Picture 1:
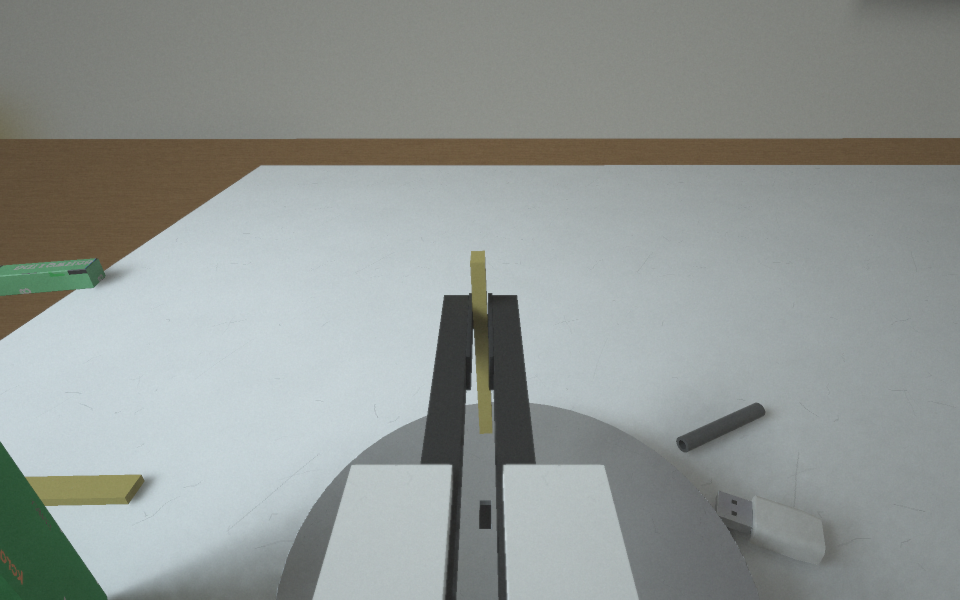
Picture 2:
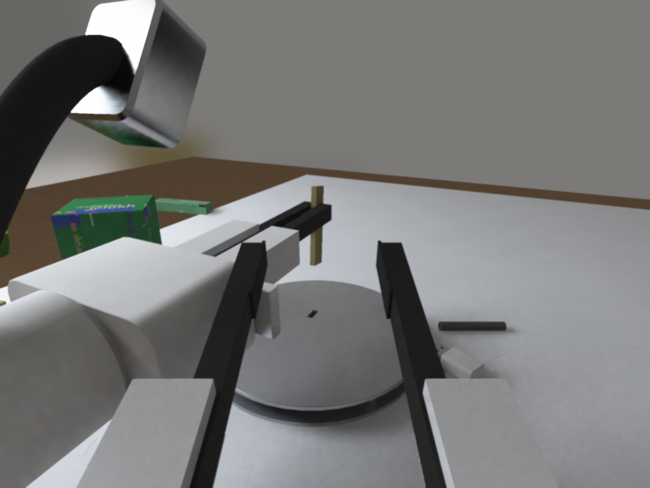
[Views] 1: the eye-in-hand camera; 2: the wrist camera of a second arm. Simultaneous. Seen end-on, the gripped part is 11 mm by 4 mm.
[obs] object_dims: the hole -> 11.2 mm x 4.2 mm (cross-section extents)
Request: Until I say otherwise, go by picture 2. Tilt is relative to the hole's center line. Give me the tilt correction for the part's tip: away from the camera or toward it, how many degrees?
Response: Away from the camera, 8°
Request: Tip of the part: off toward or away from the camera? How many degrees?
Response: Toward, 8°
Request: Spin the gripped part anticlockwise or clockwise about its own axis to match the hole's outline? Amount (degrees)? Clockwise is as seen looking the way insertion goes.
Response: 0°
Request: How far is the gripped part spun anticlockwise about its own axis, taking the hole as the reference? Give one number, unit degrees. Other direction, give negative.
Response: 0
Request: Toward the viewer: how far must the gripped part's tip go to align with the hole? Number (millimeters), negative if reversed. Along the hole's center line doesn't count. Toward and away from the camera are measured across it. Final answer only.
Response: 4.2
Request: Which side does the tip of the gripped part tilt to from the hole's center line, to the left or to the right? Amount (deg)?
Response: left, 2°
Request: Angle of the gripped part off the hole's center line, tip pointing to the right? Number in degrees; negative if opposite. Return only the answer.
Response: -2
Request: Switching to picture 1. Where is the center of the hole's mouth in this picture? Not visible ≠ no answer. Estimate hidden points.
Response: (485, 514)
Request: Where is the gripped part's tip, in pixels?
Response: (486, 422)
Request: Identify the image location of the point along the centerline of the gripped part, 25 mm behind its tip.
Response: (482, 353)
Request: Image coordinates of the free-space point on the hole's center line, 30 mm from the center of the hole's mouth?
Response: (485, 453)
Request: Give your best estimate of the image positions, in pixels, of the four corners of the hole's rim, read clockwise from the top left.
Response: (479, 500), (491, 500), (491, 528), (479, 528)
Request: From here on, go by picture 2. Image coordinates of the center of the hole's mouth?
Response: (313, 313)
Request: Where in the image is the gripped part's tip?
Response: (315, 263)
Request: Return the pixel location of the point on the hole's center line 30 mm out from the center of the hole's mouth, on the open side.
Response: (312, 277)
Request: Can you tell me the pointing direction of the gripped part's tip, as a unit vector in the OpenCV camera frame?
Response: [-0.03, 0.97, 0.23]
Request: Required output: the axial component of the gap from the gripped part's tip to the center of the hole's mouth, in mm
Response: 38.8 mm
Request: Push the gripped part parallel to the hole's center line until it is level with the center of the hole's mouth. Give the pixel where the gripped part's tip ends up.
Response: (316, 310)
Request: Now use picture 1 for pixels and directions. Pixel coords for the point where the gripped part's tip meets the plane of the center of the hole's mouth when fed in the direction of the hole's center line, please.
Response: (485, 502)
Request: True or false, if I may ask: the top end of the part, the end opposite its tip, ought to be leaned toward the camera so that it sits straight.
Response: True
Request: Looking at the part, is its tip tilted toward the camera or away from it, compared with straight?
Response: toward
